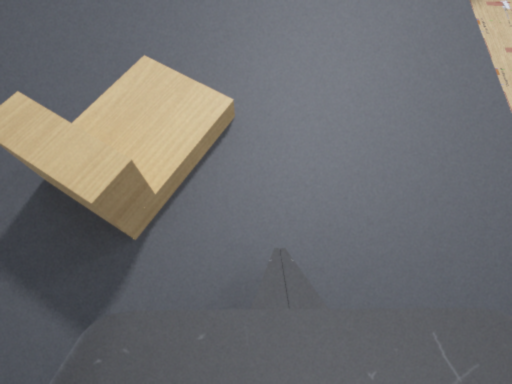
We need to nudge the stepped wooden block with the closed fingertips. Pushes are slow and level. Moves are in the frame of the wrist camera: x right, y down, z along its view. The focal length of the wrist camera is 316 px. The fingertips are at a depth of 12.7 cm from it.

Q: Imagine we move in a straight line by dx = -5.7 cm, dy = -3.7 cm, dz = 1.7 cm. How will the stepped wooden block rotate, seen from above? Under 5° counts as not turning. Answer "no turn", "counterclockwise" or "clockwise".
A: no turn
